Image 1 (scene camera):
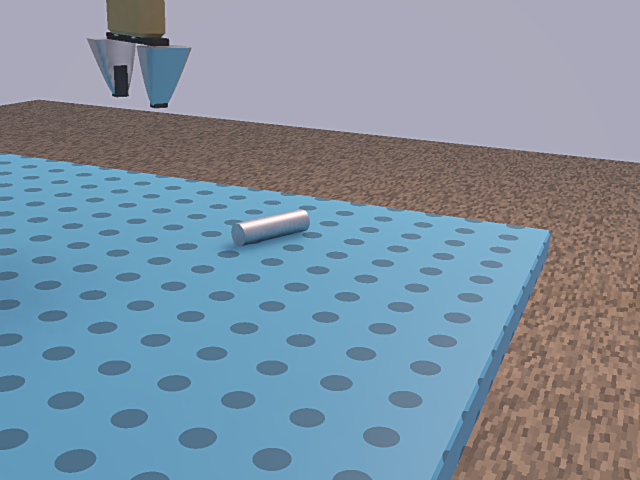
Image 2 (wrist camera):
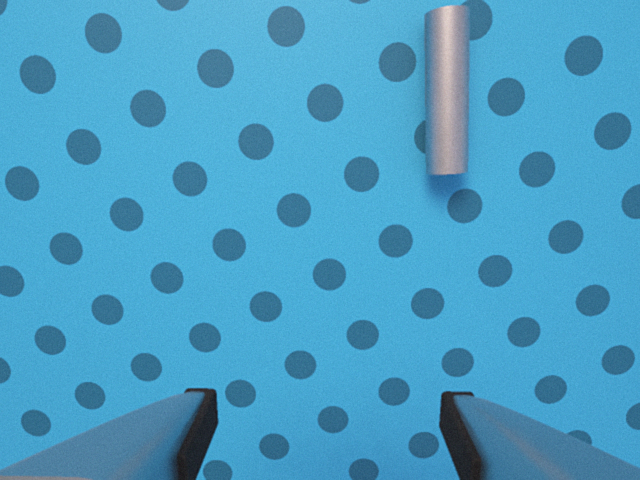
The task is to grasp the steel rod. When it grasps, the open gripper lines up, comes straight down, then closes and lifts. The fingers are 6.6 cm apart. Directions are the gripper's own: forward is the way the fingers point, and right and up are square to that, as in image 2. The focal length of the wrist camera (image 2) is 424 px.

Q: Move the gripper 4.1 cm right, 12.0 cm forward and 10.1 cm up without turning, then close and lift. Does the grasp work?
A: Yes
